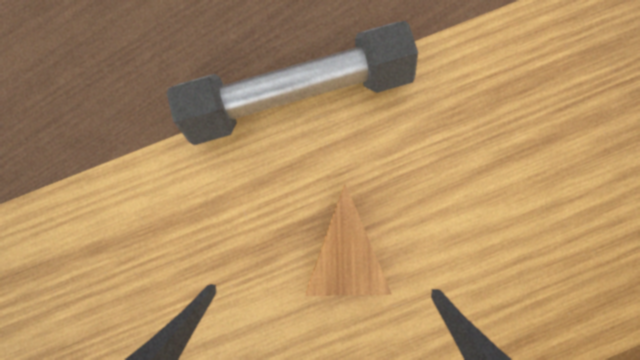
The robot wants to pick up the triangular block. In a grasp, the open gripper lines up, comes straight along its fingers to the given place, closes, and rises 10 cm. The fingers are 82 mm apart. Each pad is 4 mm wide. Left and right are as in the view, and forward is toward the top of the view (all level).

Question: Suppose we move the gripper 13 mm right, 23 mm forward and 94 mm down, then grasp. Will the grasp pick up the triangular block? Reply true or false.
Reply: true

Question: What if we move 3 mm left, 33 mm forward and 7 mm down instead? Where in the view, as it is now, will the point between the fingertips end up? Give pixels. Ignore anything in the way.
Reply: (315, 205)

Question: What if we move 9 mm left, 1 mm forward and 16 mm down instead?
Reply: (302, 278)
